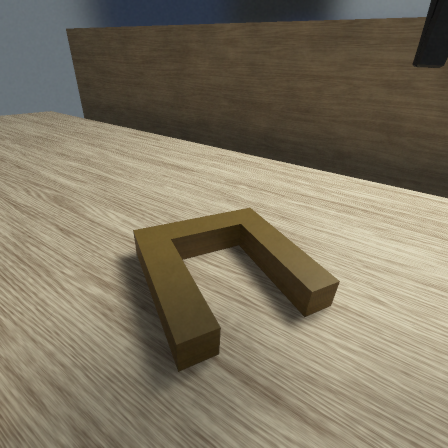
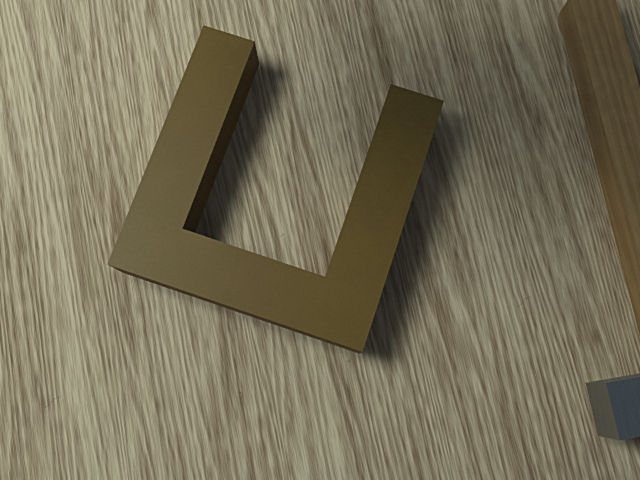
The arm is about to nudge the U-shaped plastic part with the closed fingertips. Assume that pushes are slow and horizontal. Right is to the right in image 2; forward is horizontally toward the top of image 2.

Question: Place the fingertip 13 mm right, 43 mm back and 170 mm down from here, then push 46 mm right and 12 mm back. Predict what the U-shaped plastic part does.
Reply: It slides, and turns clockwise by about 15° (seen from above).
